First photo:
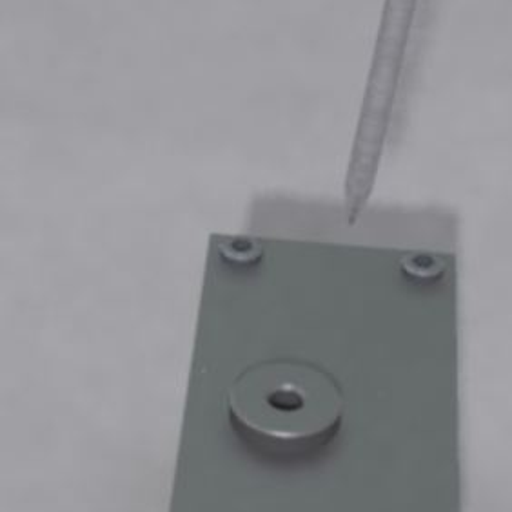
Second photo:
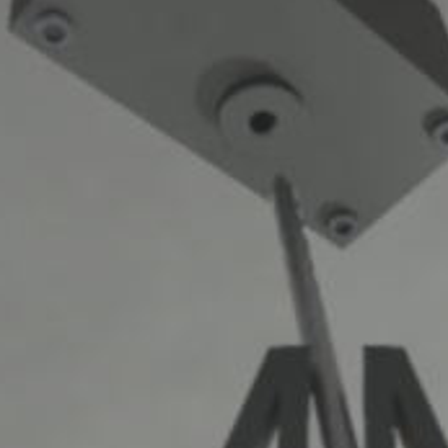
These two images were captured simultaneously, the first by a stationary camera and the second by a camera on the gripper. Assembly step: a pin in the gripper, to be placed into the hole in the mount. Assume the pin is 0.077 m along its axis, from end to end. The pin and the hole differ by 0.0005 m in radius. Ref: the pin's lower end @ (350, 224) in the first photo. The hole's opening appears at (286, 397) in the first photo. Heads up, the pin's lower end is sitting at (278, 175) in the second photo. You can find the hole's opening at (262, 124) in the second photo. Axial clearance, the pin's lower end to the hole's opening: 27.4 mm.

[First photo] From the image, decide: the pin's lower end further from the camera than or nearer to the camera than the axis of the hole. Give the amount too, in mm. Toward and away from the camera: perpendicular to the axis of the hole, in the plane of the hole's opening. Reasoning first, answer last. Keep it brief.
The first photo: tip at (350, 224), hole at (286, 397)
The second photo: tip at (278, 175), hole at (262, 124)
Let g be the gap along the axis, d the offset away from the first photo's camera, and s the offset to the right in the first photo
s ≈ 6.7 mm
In the first photo it looks 24.9 mm out along the axis: 0.77 g + 0.64 d - 0.01 s = 24.9
In the second photo it looks 8.3 mm out along the axis: 0.57 g - 0.63 d - 0.52 s = 8.3
Solving: g = 27.4 mm, d = 6.1 mm
Answer: 6.1 mm further
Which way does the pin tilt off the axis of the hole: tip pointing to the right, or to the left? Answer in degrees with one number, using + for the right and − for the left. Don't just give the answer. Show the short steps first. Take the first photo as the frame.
Tip at (350, 224)
30 mm back along its center line: (393, 33)
If it were straight, that would be at (369, 39)
The difference has a component of 23.9 px to the right
At about 7.57 px/mm, that's 23.9 / 7.57 = 3.2 mm
Its tail end leans asin(3.2 / 30) = 6° that way, so its tip points to the left
Answer: -6
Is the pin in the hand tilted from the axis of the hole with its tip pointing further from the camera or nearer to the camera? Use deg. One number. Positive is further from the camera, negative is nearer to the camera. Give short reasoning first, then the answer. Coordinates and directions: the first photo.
Tip at (350, 224)
30 mm back along its center line: (393, 33)
If it were straight, that would be at (369, 39)
The difference has a component of 10.4 px further from the camera
At about 3.81 px/mm, that's 10.4 / 3.81 = 2.7 mm
Its tail end leans asin(2.7 / 30) = 5° that way, so its tip points nearer to the camera
Answer: -5
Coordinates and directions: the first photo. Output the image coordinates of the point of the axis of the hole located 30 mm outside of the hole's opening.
(300, 230)
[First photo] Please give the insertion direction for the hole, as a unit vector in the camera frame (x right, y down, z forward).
[-0.06, 0.81, 0.58]
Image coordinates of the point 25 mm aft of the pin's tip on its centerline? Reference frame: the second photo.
(298, 260)
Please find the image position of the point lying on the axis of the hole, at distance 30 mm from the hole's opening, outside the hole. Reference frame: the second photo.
(279, 228)
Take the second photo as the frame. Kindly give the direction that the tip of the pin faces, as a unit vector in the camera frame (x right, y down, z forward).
[-0.15, -0.61, 0.78]
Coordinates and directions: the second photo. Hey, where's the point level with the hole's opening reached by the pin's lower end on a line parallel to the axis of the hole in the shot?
(262, 81)
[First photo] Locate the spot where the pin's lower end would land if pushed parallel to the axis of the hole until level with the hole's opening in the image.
(334, 374)
